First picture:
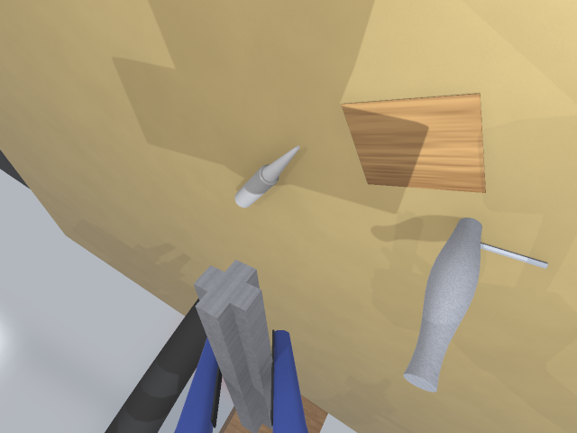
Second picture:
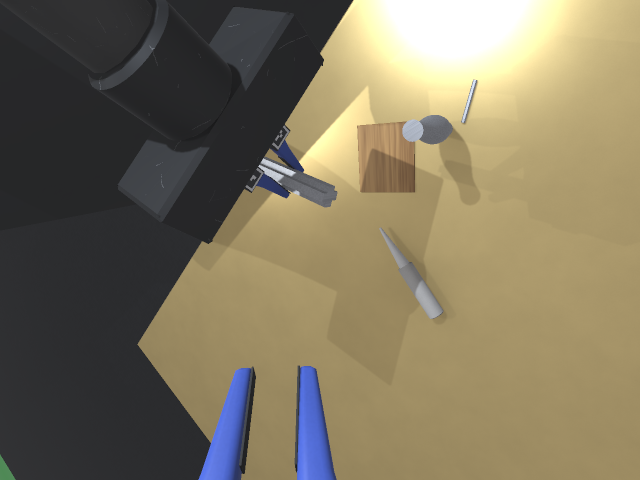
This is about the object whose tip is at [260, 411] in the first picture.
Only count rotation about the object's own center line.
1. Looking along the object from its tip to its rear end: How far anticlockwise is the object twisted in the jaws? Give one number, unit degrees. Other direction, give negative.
+31
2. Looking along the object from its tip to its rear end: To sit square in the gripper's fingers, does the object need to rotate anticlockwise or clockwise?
clockwise
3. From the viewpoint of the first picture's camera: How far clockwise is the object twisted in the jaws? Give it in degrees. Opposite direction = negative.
+31
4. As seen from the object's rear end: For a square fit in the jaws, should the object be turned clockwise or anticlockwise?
anticlockwise
